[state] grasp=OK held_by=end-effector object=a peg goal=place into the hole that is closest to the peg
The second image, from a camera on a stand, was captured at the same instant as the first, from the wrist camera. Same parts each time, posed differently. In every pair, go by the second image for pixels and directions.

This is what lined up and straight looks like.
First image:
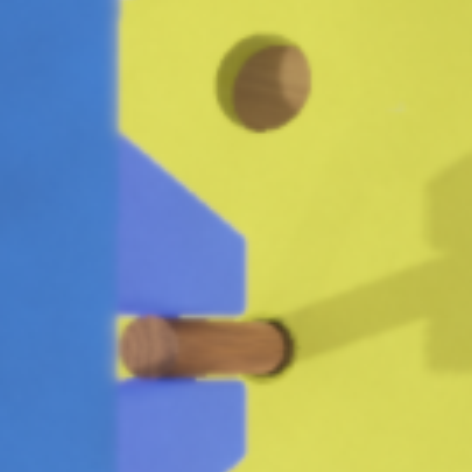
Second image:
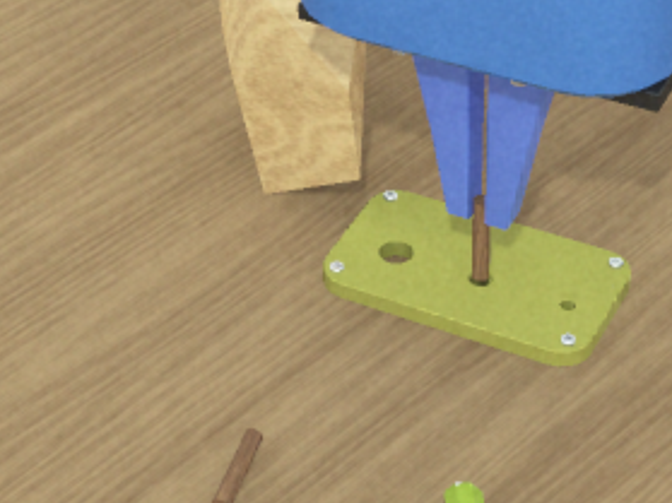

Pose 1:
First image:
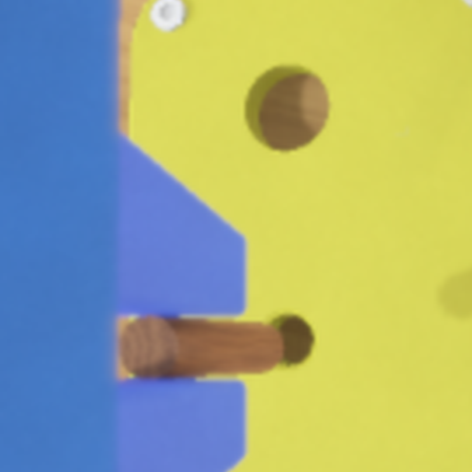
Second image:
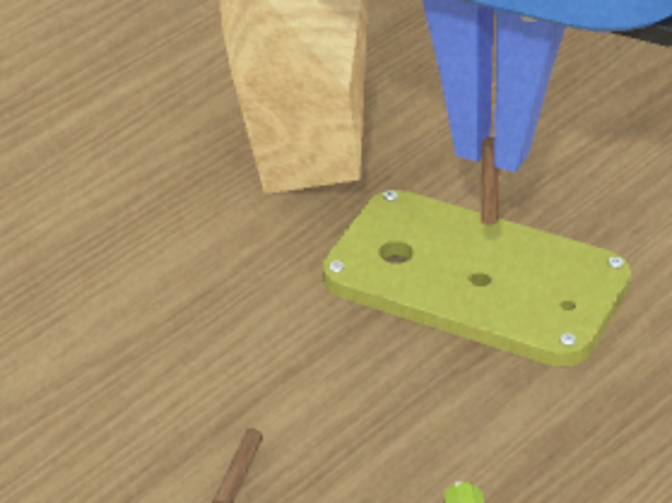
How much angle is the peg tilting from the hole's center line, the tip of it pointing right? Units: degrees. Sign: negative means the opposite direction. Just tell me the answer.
0
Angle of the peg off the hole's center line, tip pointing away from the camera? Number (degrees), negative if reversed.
0
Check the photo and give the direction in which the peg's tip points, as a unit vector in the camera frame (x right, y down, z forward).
[0.08, 0.84, 0.54]
